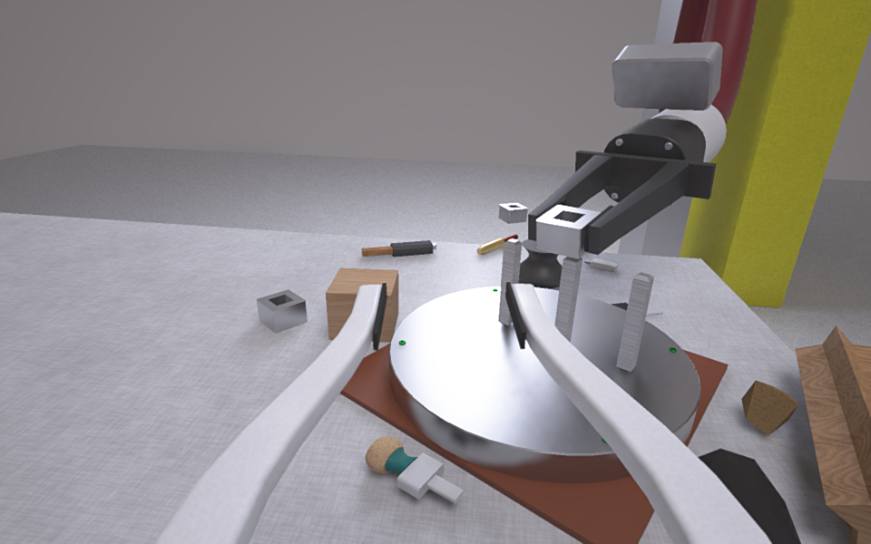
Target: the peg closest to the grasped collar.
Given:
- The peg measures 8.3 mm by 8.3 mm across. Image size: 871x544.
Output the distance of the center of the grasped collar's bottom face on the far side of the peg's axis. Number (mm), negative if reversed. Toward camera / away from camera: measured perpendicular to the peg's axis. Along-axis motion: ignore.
1.3
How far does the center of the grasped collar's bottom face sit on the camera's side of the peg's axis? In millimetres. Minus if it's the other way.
-1.3
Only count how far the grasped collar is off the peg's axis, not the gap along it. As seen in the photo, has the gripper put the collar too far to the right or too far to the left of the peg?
It has put it too far to the left.
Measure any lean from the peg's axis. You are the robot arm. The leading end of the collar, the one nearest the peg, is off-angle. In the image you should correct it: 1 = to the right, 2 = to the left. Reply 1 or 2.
2
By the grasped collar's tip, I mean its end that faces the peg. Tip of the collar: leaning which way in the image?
Right
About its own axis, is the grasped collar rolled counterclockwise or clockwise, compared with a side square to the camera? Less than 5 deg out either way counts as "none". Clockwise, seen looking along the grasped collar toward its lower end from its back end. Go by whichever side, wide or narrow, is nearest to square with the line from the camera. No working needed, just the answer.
clockwise
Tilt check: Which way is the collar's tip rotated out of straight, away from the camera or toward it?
The tip is rotated 7° away from the camera.
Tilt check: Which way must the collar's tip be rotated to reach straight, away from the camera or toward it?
The tip must be rotated 7° toward the camera.
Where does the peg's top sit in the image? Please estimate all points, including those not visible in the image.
(573, 256)
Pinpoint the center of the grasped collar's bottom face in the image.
(567, 245)
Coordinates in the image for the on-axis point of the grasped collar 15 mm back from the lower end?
(568, 221)
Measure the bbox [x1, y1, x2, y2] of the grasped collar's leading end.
[535, 232, 599, 259]
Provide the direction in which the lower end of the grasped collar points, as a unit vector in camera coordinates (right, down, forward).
[0.10, 0.88, 0.47]
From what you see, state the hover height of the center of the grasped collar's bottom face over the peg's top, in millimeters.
5.9 mm
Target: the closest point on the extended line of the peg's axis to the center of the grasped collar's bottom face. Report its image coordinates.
(574, 246)
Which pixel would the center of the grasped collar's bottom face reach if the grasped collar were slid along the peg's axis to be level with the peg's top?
(566, 254)
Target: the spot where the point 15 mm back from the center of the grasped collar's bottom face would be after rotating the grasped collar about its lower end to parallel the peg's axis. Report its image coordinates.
(570, 220)
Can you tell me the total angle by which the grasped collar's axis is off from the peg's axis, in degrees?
9 deg
